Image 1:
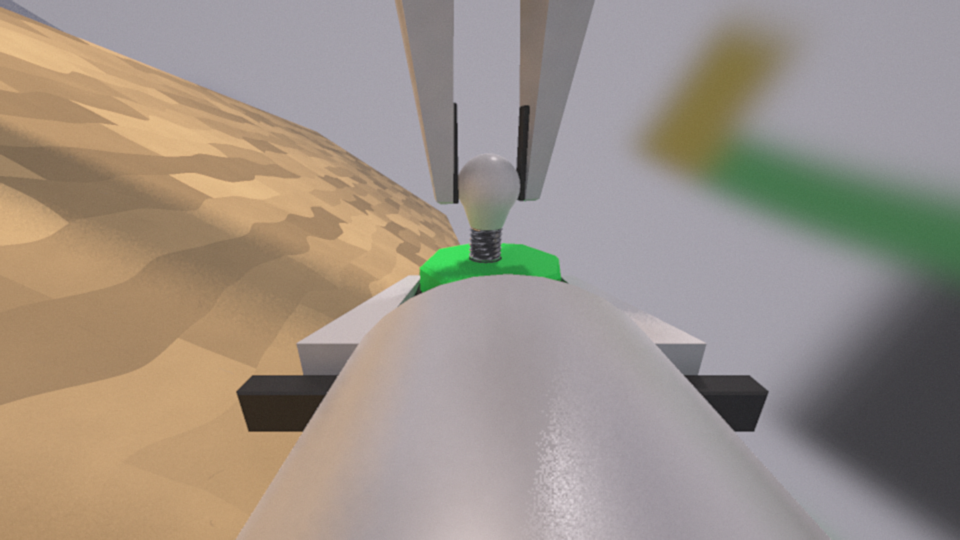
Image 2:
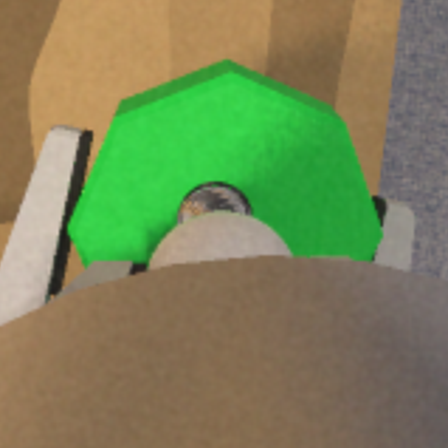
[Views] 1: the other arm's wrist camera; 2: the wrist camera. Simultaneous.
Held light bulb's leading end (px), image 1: (484, 255)
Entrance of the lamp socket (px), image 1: (485, 257)
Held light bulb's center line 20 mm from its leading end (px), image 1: (487, 202)
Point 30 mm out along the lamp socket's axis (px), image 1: (486, 173)
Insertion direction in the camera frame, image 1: [0.00, 0.94, 0.35]
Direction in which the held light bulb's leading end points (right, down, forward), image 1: [-0.04, 0.90, 0.43]
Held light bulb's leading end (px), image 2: (214, 218)
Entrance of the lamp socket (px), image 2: (215, 218)
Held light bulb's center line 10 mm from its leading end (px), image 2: (217, 243)
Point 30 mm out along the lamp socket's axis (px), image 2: (222, 283)
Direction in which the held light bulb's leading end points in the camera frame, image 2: [-0.02, -0.38, 0.92]
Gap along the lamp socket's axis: 0.7 mm
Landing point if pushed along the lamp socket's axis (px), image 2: (214, 217)
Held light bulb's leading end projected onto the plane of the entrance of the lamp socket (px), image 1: (484, 257)

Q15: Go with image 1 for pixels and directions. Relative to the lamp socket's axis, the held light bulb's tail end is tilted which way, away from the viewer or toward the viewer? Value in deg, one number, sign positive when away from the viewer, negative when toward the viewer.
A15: -5

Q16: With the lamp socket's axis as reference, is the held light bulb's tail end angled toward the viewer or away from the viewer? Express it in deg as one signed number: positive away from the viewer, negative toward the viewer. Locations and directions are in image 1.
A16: -5

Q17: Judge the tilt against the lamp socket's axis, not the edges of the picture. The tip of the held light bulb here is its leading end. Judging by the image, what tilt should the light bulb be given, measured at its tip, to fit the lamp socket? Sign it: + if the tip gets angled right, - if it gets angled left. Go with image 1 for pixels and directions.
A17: 2°

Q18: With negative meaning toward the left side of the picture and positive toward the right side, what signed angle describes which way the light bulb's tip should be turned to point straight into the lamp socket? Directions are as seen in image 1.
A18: +2°
